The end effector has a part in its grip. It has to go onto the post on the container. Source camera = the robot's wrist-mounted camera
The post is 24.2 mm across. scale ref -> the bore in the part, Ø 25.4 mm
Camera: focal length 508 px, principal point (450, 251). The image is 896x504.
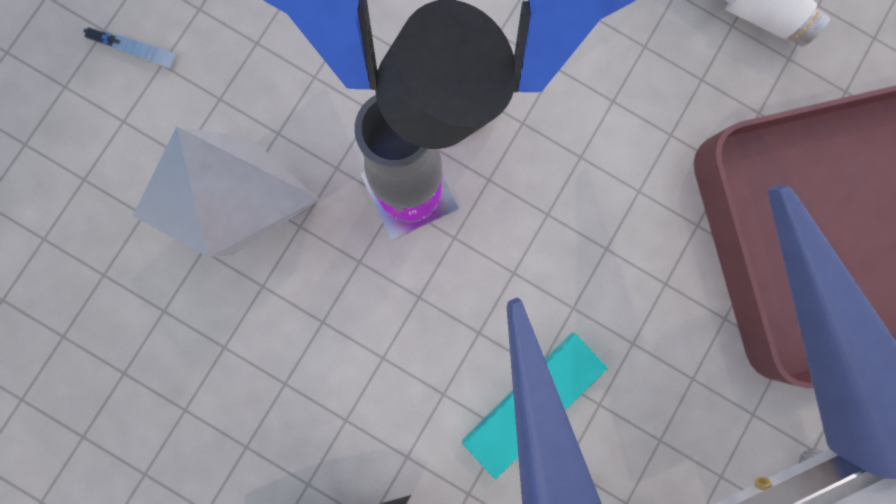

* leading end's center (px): (429, 94)
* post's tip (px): (394, 128)
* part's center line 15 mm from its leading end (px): (452, 71)
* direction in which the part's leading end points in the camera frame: [-0.38, 0.06, 0.92]
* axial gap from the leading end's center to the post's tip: 26.4 mm
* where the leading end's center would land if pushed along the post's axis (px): (430, 128)

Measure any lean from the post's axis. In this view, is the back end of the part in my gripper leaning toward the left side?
No

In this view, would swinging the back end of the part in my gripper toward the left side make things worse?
No

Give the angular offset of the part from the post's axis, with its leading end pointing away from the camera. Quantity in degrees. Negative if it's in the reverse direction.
3.7

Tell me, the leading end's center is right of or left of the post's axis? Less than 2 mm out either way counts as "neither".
right

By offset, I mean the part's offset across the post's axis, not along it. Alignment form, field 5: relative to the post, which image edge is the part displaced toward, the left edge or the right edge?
Right edge
